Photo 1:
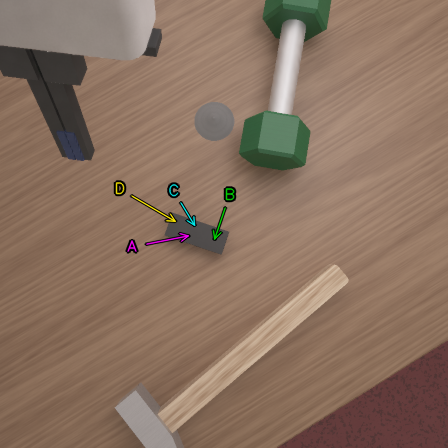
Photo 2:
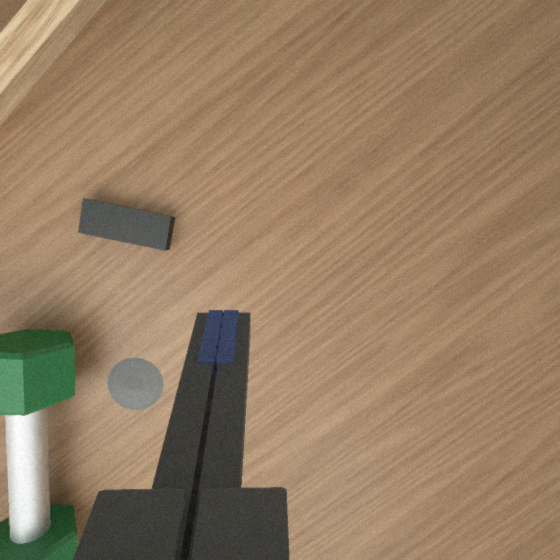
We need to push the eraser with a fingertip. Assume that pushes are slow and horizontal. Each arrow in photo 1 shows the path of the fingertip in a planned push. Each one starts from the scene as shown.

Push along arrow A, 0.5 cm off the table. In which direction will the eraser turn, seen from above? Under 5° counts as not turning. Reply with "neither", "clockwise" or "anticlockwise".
clockwise

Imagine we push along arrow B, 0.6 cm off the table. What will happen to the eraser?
It slides, and turns clockwise by about 25° (seen from above).
